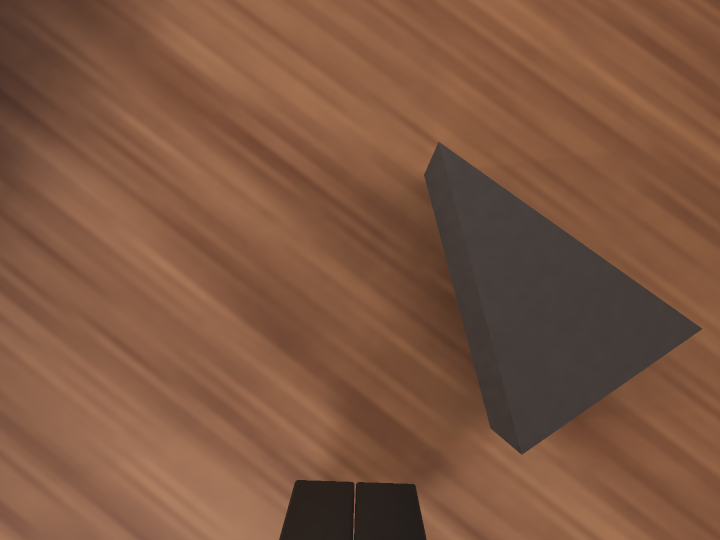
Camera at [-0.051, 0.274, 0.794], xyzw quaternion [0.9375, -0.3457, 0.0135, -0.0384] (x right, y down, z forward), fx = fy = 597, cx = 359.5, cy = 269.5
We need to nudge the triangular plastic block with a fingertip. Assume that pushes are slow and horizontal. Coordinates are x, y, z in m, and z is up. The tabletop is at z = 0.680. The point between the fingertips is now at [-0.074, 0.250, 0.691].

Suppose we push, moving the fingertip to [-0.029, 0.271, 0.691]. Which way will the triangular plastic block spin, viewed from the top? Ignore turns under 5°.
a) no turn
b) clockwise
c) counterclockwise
b

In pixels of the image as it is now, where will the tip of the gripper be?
[472, 247]

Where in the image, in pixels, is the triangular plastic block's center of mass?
[533, 307]

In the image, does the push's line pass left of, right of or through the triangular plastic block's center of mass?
Left of it
